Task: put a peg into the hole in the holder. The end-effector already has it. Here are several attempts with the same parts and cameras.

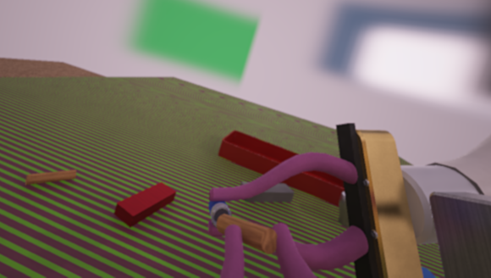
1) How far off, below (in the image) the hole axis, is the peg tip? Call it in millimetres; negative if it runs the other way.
0

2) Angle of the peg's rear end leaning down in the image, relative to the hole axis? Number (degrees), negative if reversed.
-3

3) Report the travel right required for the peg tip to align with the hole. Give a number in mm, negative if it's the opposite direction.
0

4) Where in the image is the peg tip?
(223, 223)

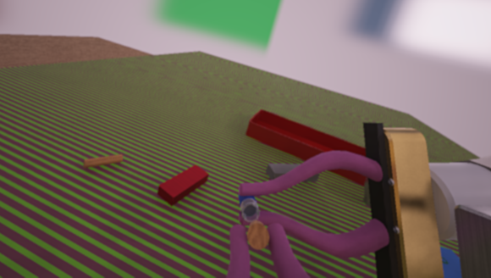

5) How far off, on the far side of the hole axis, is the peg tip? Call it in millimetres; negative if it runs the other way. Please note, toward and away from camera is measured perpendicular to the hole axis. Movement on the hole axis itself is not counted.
-1

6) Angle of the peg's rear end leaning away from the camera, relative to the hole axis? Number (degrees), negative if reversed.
-21

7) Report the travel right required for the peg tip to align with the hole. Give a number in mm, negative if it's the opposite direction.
-1

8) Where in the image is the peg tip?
(256, 230)
